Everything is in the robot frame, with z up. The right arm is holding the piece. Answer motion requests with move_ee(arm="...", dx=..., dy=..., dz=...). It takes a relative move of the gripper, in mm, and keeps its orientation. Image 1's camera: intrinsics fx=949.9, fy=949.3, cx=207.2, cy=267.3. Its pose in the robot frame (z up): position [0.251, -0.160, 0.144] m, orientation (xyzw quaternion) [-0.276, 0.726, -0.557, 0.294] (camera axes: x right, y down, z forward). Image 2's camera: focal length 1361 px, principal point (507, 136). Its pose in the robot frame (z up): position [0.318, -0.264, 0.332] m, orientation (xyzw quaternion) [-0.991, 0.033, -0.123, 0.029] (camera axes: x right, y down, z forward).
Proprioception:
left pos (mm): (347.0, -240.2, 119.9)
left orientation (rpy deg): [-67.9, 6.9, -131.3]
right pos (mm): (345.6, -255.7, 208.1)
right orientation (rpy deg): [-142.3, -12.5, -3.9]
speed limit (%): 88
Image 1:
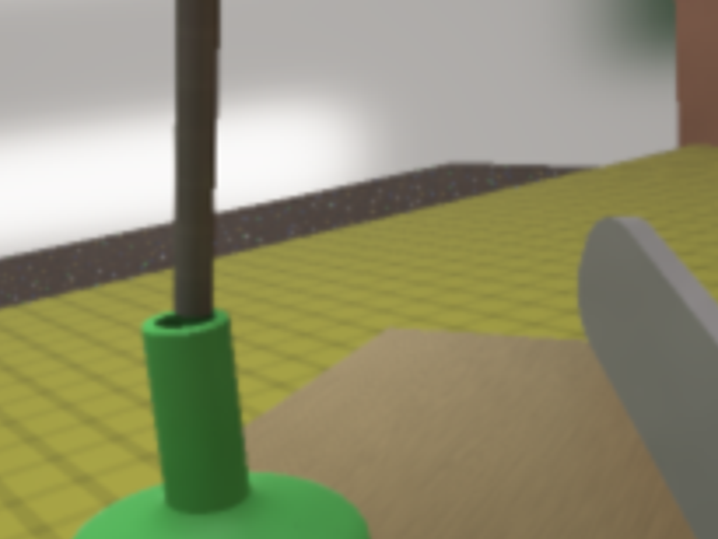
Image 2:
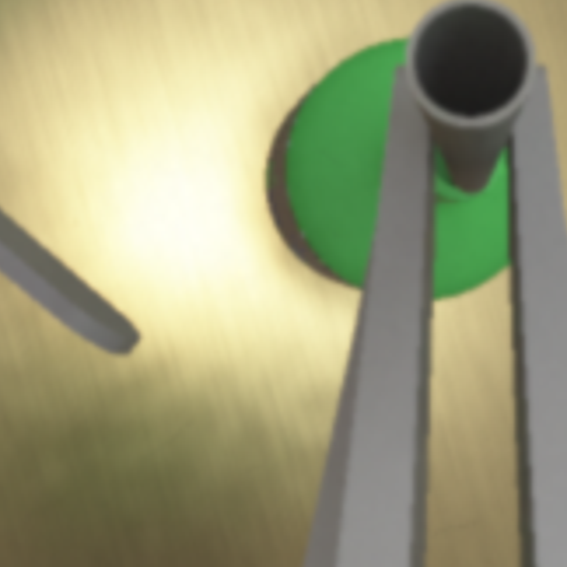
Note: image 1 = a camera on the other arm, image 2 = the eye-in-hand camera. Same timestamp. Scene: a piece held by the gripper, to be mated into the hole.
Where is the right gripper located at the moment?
(345.6, -255.7, 208.1)
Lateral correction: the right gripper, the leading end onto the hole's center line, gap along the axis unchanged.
move_ee(arm="right", dx=-1.1, dy=2.9, dz=0.0)
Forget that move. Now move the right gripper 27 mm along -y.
move_ee(arm="right", dx=0.0, dy=-27.0, dz=0.0)
